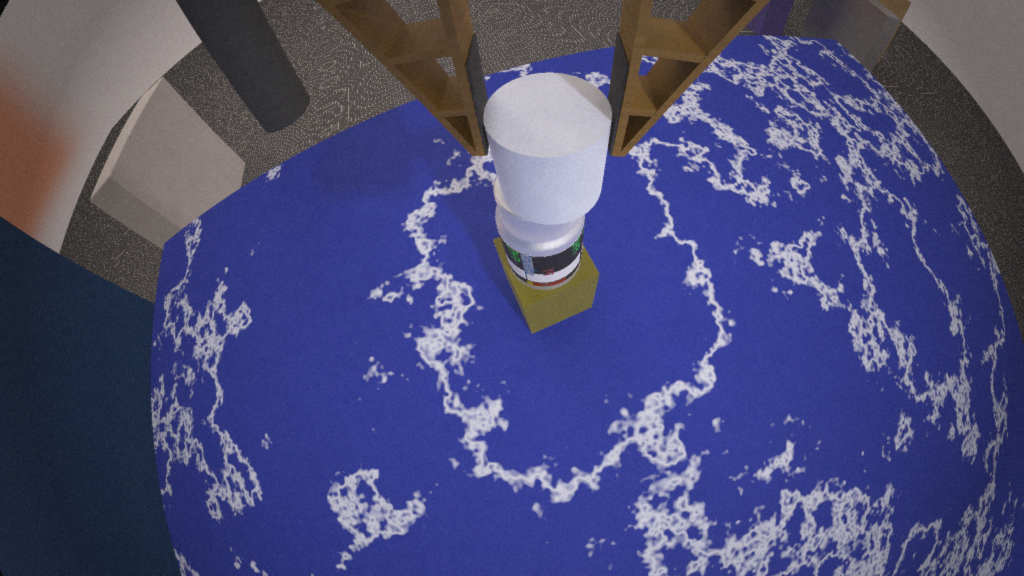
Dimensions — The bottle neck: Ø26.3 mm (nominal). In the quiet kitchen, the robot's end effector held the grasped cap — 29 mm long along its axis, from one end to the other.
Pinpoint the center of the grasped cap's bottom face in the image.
[550, 181]
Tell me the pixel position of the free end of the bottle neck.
[536, 183]
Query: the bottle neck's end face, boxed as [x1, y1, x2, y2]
[494, 152, 578, 218]
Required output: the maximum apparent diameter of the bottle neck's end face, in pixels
84 px
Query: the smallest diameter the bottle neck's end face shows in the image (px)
66 px
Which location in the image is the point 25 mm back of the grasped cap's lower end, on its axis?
[547, 122]
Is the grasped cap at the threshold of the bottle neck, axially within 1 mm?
Yes
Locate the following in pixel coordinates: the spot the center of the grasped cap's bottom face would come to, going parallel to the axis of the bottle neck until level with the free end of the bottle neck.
[551, 182]
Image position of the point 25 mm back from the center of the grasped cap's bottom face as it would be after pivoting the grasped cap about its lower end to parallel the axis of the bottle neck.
[546, 120]
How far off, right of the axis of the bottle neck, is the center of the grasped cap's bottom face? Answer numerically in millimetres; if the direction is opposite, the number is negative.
4.3
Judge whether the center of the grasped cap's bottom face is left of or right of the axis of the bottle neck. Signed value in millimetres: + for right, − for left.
4.3
